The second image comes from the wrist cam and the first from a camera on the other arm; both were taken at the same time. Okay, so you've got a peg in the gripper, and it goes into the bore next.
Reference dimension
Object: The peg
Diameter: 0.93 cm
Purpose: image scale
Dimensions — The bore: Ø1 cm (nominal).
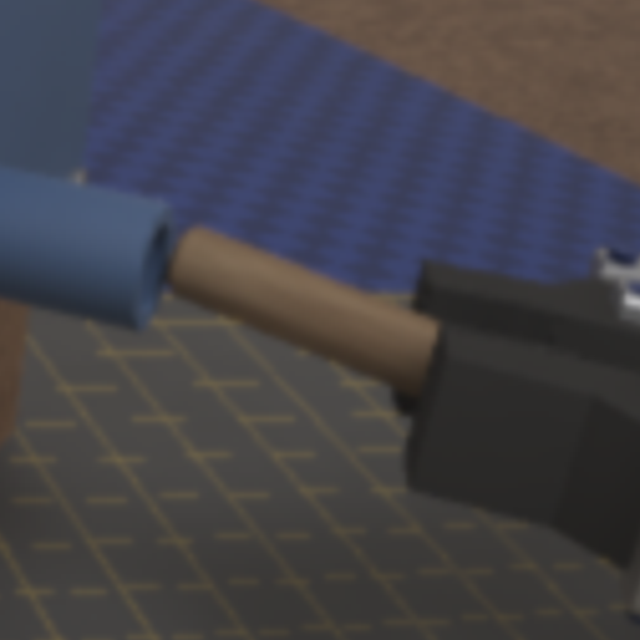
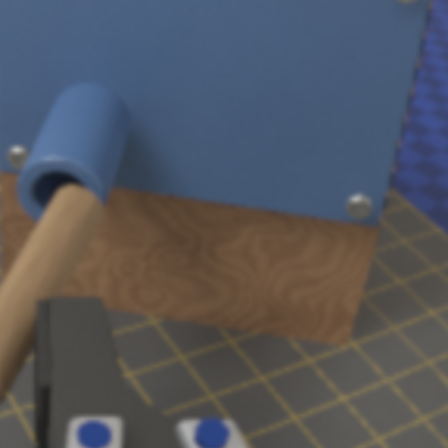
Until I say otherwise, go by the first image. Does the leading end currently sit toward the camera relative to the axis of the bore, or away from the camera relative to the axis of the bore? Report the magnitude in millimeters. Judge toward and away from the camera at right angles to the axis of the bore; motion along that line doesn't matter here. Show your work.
The first image: leading end at (179, 257), bore at (155, 268)
The second image: leading end at (81, 203), bore at (60, 196)
Let g be the gap along the axis, d the offset away from the first image's camera, and s the offset downward in the first image
s ≈ -1.9 mm
In the first image it looks 2.6 mm out along the axis: 0.97 g + 0.23 d = 2.6
In the second image it looks 3.9 mm across the axis (right is positive): 1.0 d - 0.05 s = 3.9
Solving: g = 1.8 mm, d = 3.8 mm
So: Away, 3.8 mm
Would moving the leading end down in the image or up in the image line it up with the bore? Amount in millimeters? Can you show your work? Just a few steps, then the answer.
Leading end at (179, 257), bore at (155, 268)
Gap along the axis ≈ 1.8 mm
Pushed straight in, it lands at (166, 254)
Its miss has a component of 15.7 px up in the image
Scale that way ≈ 8.11 px/mm
Offset = 15.7 / 8.11 = 1.9 mm
So: Down, 1.9 mm
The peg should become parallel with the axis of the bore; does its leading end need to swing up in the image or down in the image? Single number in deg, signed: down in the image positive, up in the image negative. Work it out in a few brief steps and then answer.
Leading end at (179, 257)
30 mm back along its center line: (398, 348)
If it were straight, that would be at (413, 313)
The difference has a component of 37.0 px down in the image
At about 8.33 px/mm, that's 37.0 / 8.33 = 4.4 mm
Its tail end leans asin(4.4 / 30) = 8° that way, so its leading end points up in the image
So: 8
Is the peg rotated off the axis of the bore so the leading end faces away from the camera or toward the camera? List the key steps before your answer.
If it were straight, the peg would be seen about 77° from end-on
It's seen about 72° from end-on
Its tail end leans 77 - 72 = 5° toward the camera, so its leading end points away from the camera
So: Away
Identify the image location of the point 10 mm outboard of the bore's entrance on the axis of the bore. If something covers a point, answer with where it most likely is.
(233, 286)
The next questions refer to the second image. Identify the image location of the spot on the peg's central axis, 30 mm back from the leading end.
(13, 320)
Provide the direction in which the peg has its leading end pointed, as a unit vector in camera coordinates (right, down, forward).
[0.40, -0.65, 0.65]
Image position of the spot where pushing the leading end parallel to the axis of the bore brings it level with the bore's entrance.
(83, 197)
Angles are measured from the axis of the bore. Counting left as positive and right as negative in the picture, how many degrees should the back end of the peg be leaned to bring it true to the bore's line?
-6°
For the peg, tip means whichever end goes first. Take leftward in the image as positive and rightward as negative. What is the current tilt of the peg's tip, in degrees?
-6°
